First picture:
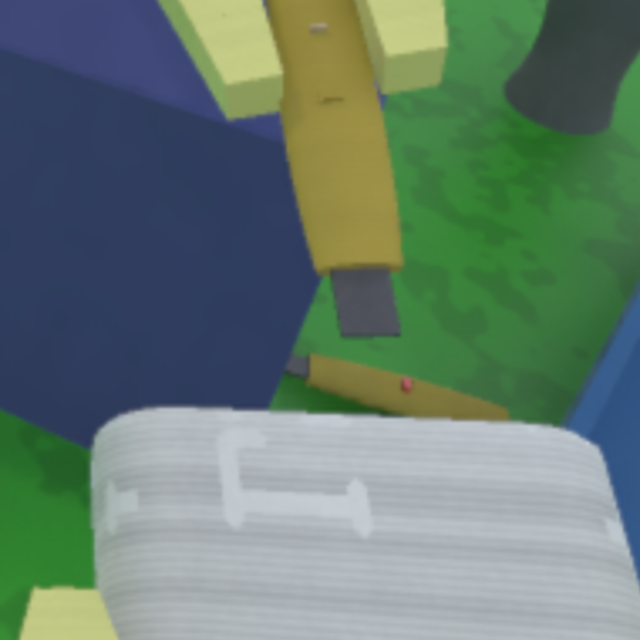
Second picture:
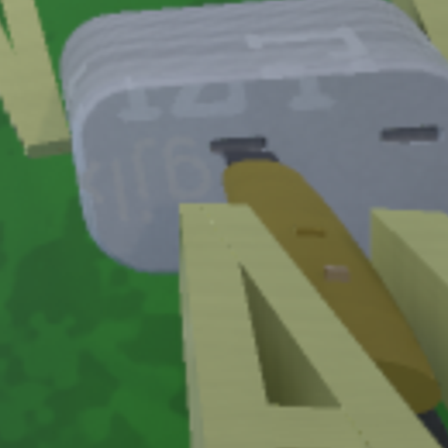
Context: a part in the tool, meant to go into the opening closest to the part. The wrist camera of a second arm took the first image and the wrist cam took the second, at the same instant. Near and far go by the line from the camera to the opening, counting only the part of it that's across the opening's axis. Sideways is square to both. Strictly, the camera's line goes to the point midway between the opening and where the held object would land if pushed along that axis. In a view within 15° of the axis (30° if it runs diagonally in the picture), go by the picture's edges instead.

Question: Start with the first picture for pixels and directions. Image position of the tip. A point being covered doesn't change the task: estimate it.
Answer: (371, 336)
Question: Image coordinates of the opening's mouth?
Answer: (376, 446)
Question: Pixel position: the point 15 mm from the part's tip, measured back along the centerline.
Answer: (337, 154)
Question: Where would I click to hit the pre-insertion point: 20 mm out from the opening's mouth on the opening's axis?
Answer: (333, 205)
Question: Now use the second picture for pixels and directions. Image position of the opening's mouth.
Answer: (238, 145)
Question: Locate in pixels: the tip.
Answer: (248, 154)
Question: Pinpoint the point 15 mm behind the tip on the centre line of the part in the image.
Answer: (294, 235)
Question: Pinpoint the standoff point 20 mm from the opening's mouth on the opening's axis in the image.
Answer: (293, 275)
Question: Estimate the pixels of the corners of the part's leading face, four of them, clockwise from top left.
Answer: (221, 148), (275, 152), (275, 160), (221, 157)
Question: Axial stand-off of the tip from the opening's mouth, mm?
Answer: 7.3 mm
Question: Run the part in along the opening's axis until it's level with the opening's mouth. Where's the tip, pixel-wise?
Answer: (230, 114)
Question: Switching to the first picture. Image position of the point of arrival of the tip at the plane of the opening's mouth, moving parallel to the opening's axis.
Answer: (389, 432)
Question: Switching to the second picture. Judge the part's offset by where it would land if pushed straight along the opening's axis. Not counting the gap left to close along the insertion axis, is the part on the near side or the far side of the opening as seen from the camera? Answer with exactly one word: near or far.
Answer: near
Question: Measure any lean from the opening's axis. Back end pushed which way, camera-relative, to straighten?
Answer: Away from the camera.
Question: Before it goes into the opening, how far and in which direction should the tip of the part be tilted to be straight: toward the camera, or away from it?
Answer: 5° toward the camera
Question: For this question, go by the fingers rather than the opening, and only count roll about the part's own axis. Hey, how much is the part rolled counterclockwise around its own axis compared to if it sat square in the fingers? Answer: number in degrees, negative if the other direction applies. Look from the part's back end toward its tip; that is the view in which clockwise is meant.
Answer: 0
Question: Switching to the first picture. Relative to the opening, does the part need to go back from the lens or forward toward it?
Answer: Back from the lens, 2.7 mm.
